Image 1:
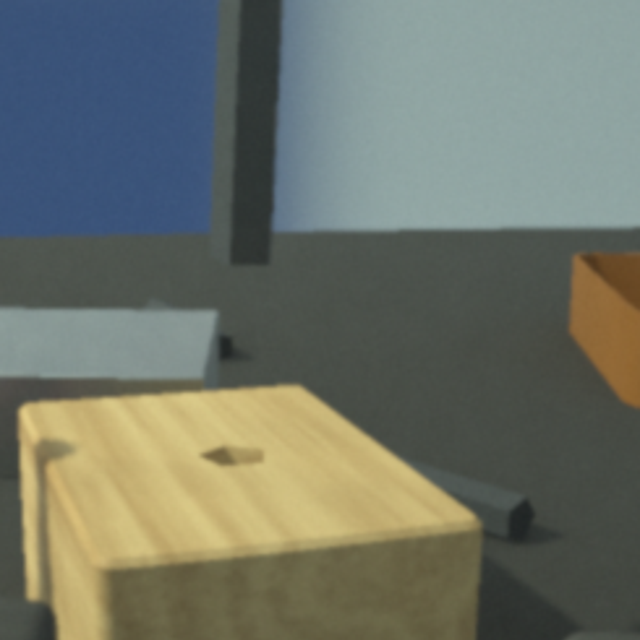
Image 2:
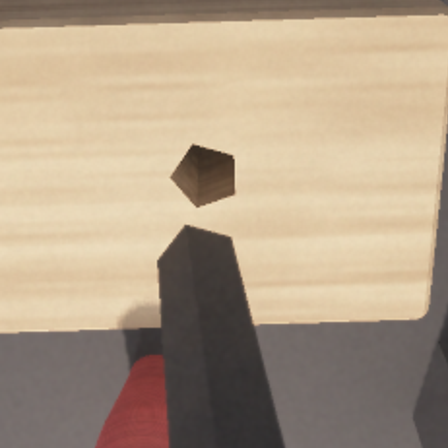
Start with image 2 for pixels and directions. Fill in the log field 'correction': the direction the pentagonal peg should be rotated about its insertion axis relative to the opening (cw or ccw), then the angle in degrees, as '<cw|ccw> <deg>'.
ccw 3
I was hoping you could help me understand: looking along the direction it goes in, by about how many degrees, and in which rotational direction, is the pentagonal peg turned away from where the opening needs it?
3° clockwise
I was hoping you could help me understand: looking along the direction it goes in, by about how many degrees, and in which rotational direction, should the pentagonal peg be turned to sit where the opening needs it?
3° counterclockwise
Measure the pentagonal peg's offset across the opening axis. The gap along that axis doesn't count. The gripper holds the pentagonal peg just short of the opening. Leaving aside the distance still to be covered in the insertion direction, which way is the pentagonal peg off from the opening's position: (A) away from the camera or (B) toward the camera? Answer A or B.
B
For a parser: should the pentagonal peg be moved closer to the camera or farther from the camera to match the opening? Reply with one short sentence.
It should be moved farther from the camera.
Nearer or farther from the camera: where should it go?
farther
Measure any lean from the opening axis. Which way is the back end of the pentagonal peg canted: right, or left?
It's canted right.
